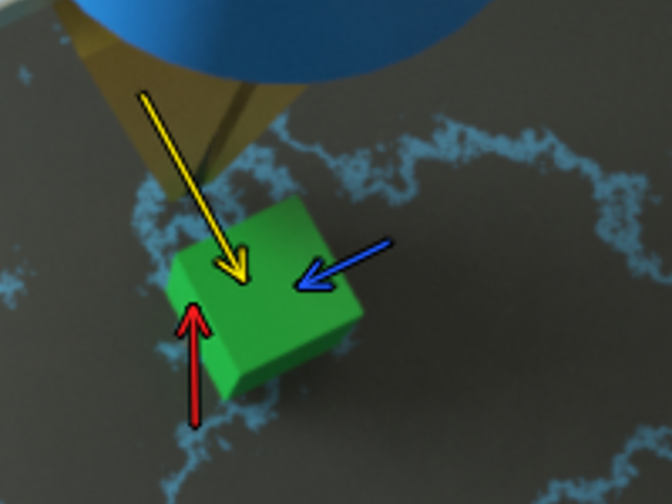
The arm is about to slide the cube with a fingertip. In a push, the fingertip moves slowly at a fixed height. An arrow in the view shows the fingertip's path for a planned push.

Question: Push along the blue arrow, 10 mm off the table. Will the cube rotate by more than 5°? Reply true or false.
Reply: false
